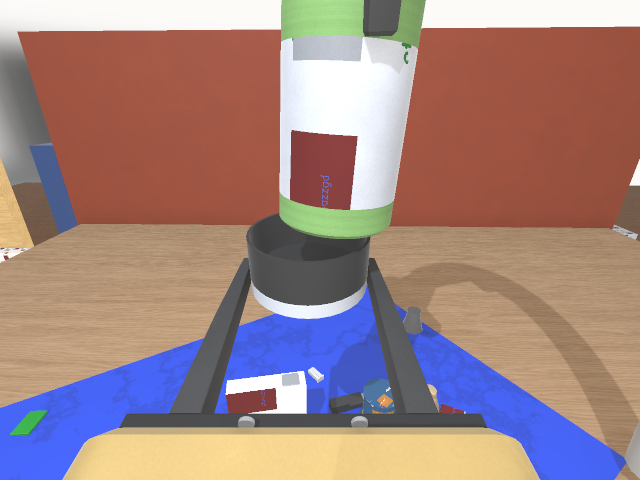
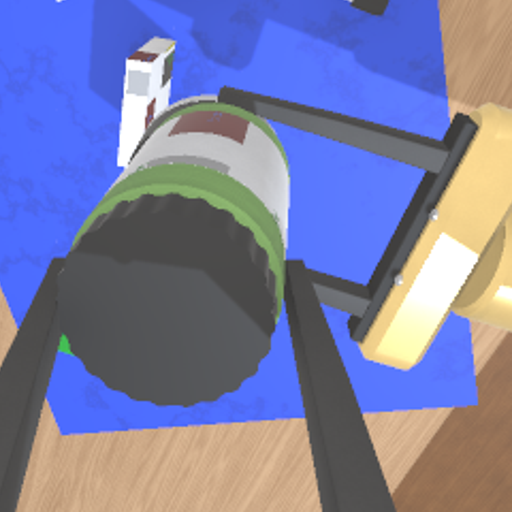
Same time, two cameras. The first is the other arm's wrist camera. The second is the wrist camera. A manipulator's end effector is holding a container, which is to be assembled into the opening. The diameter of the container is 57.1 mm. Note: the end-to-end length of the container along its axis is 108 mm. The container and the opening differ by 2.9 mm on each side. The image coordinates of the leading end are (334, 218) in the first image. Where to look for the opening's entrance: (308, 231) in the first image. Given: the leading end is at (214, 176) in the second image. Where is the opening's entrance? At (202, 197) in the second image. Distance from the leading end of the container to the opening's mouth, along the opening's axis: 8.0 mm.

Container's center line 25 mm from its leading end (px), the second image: (206, 198)
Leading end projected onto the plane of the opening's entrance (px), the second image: (216, 168)

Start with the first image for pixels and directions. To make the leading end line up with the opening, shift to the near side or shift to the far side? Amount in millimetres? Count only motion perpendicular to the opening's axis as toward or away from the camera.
Far side, 1.1 mm
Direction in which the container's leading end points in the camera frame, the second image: [0.16, -0.40, 0.90]

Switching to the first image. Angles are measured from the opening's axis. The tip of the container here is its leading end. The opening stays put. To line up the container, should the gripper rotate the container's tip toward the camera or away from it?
Rotate the tip 3° away from the camera.
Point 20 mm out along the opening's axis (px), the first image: (308, 195)
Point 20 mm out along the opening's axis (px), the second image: (197, 218)
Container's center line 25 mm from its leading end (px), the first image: (338, 170)
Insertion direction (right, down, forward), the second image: [0.12, -0.46, 0.88]
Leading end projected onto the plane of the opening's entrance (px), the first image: (334, 232)

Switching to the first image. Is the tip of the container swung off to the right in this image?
No.

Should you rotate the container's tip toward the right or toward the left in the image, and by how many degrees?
Toward the right, 3°

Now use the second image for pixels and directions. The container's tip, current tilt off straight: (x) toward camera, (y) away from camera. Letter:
y

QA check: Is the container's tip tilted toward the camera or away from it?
The tip is tilted 3° away from the camera.
